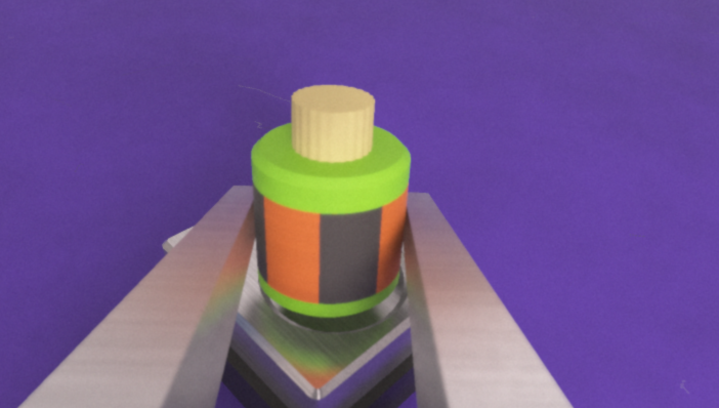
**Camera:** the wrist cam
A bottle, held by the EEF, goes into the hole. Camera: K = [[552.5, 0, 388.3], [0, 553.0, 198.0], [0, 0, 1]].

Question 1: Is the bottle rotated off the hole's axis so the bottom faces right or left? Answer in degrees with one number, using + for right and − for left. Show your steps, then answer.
Bottom at (329, 275)
50 mm back along its center line: (333, 104)
If it were straight, that would be at (334, 121)
The difference has a component of 2.3 px left
At about 4.38 px/mm, that's 2.3 / 4.38 = 0.5 mm
Its top leans asin(0.5 / 50) = 1° that way, so its bottom points right
Answer: 1
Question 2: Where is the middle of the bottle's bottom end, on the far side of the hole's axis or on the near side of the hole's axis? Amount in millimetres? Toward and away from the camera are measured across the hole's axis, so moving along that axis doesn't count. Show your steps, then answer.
Bottom at (329, 275), hole at (336, 271)
Gap along the axis ≈ 5.0 mm
Pushed straight in, it lands at (329, 287)
Its miss has a component of 15.8 px to the near side
Scale that way ≈ 2.57 px/mm
Offset = 15.8 / 2.57 = 6.1 mm
Answer: Near side, 6.1 mm
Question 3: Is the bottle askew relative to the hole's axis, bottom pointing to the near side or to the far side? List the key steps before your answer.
If it were straight, the bottle would be seen about 43° from end-on
It's seen about 53° from end-on
Its top leans 53 - 43 = 10° to the far side, so its bottom points to the near side
Answer: Near side
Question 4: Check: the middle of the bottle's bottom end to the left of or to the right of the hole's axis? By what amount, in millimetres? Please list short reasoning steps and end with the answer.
Bottom at (329, 275), hole at (336, 271)
Gap along the axis ≈ 5.0 mm
Pushed straight in, it lands at (329, 287)
Its miss has a component of 6.3 px left
Scale that way ≈ 3.46 px/mm
Offset = 6.3 / 3.46 = 1.8 mm
Answer: Left, 1.8 mm
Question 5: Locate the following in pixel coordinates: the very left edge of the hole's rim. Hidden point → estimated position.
(265, 269)
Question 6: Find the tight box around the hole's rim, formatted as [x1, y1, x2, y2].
[265, 225, 404, 327]
